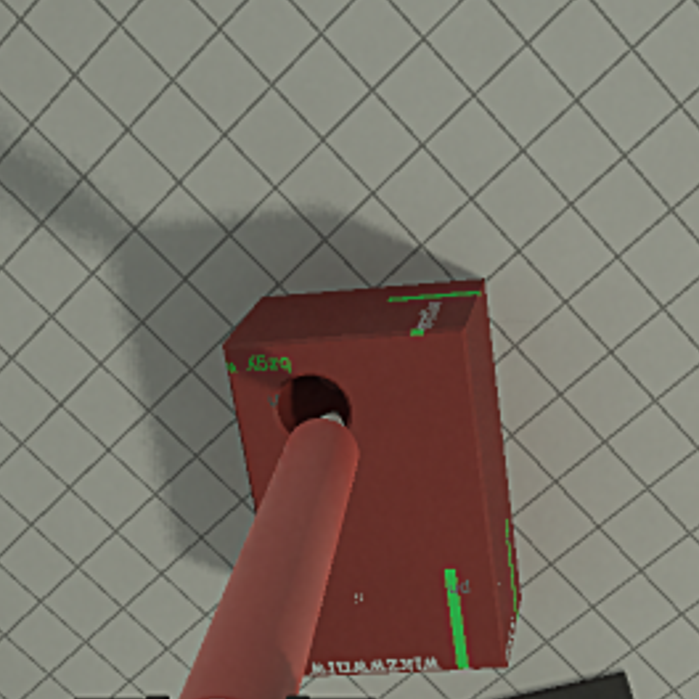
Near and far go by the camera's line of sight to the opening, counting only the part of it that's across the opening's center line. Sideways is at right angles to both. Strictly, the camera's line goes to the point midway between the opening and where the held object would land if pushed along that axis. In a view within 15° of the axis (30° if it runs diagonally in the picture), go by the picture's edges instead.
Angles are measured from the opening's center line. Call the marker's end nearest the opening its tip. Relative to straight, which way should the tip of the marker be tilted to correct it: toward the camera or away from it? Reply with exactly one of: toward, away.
toward
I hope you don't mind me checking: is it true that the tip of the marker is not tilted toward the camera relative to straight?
Yes
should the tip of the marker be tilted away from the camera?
no
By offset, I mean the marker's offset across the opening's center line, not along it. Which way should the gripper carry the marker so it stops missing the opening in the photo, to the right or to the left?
It should carry it to the left.
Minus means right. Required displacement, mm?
3.8 mm
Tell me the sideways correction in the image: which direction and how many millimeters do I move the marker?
Left, 3.8 mm
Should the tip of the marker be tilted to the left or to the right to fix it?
The tip should be tilted to the right.
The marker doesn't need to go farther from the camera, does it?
Yes, it does.
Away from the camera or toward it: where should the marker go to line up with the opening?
Away from it
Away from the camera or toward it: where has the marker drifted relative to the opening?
Toward it
